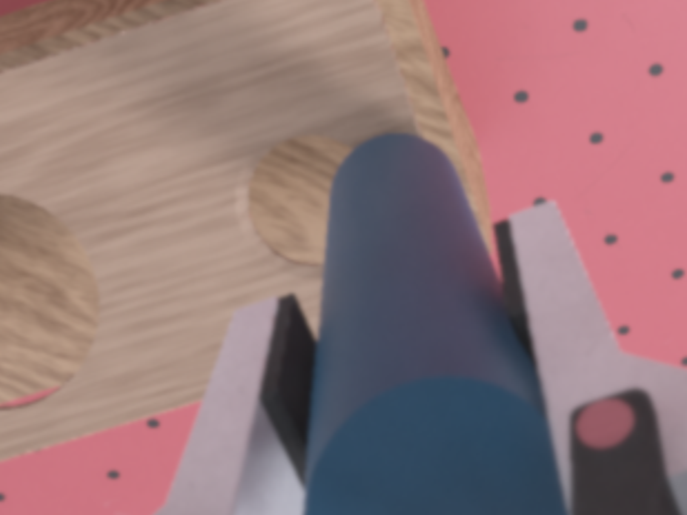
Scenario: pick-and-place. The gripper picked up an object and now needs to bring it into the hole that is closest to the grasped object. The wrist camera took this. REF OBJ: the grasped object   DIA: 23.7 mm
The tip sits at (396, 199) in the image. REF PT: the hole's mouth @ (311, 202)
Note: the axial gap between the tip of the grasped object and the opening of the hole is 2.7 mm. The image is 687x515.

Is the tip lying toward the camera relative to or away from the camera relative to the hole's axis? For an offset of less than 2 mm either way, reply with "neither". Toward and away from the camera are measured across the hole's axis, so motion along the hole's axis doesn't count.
toward
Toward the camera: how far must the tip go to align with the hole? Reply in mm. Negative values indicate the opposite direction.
-6.9
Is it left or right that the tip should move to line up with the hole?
left
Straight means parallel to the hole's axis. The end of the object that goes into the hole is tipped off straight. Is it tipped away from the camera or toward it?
away
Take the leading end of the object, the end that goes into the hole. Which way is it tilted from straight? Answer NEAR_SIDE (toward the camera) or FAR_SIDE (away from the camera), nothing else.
FAR_SIDE
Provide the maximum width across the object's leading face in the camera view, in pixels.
135 px
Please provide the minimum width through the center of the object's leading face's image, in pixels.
131 px
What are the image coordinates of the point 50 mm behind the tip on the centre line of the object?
(414, 324)
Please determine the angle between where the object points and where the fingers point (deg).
14.1 deg
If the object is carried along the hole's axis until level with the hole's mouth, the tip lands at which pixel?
(397, 194)
